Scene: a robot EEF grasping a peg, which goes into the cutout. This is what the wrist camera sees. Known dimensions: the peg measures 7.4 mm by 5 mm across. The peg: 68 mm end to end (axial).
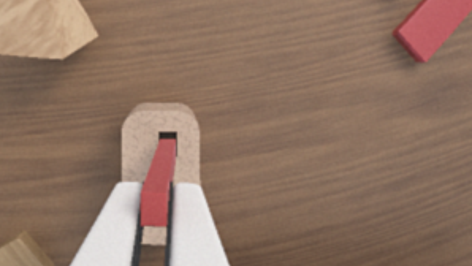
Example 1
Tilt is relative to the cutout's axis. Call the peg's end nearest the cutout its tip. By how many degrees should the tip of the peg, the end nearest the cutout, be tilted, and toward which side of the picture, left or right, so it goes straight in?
2° to the left
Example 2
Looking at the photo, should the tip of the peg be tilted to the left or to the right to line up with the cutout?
To the left.
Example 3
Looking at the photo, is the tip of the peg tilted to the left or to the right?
To the right.
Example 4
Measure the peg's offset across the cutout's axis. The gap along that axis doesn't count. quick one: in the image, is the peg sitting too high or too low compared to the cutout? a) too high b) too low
b
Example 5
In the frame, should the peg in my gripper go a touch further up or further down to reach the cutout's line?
up
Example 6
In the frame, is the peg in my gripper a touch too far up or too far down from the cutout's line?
down
